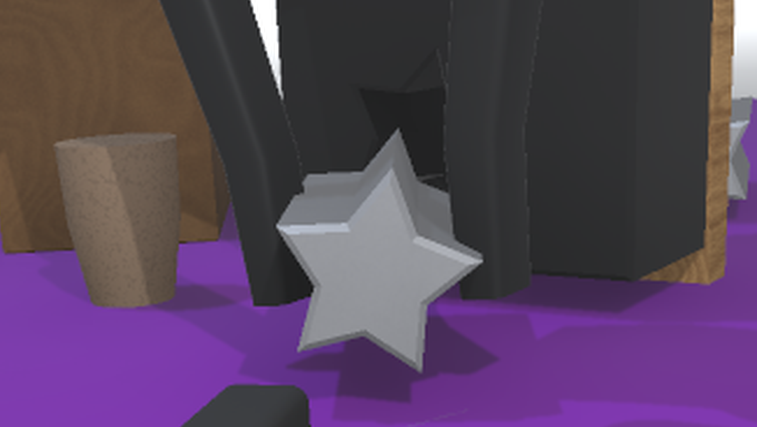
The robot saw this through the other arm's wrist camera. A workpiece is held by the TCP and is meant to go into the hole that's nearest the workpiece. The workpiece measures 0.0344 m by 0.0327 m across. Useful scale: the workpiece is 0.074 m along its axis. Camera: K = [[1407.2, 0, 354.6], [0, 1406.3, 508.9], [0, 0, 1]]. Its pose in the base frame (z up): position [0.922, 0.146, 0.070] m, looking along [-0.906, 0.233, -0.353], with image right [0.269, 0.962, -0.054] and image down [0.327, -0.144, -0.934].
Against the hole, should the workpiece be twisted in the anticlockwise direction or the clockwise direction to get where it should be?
clockwise
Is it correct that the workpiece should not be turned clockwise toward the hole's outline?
No
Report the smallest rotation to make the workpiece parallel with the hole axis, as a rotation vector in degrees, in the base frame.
[1, 1, -32]
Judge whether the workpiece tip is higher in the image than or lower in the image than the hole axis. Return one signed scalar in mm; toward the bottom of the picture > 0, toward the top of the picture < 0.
13.3
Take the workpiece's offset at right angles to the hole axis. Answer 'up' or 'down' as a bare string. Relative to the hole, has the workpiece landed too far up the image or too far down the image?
down
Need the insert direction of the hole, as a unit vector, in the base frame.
[-0.65, 0.76, 0.00]
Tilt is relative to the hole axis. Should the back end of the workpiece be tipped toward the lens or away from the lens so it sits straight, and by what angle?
Away from the lens, 31°
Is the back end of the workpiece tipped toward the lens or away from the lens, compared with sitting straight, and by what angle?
Toward the lens, 31°
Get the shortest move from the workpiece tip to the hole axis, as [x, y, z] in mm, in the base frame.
[0.4, 0.3, 13.8]
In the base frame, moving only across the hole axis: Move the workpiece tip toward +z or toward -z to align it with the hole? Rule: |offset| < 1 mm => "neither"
+z
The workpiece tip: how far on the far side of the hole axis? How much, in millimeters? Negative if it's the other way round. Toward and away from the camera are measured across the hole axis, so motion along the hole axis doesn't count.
3.8
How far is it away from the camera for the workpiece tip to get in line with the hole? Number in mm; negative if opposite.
-3.8
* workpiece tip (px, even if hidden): x=383, y=213
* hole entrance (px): x=415, y=140
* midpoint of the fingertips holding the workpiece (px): x=386, y=295
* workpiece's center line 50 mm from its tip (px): x=377, y=253
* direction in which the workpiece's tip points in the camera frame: [0.04, -0.34, 0.94]
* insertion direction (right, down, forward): [0.56, -0.32, 0.76]
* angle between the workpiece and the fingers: 92°
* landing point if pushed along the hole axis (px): x=415, y=204
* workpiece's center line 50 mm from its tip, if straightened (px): x=238, y=256
